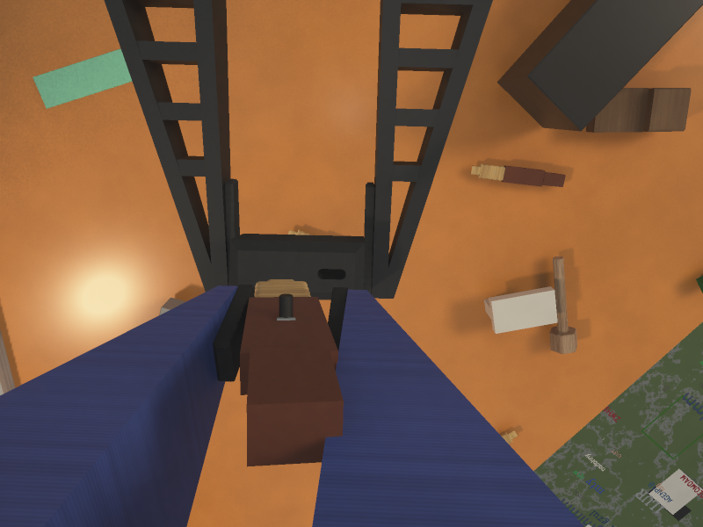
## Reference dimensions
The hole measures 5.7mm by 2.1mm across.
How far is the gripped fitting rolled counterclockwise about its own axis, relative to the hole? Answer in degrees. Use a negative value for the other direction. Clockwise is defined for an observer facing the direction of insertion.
0
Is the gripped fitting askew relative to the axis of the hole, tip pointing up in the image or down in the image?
Up
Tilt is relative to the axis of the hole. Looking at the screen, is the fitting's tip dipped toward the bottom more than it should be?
No
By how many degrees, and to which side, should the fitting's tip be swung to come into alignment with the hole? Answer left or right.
9 degrees, right
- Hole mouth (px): (331,274)
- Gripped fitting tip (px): (281,283)
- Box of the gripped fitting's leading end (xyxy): [266, 279, 295, 288]
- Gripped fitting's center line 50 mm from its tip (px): (291,396)
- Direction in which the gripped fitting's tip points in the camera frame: [-0.15, -0.16, 0.97]
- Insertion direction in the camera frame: [-0.01, -0.14, 0.99]
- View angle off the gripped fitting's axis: 12 degrees
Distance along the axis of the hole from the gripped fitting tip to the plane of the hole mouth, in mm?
Can't tell exactly from nearly end-on: roughly 9 to 21 mm. A side view would settle it.
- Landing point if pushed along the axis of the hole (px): (288,273)
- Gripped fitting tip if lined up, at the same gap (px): (329,284)
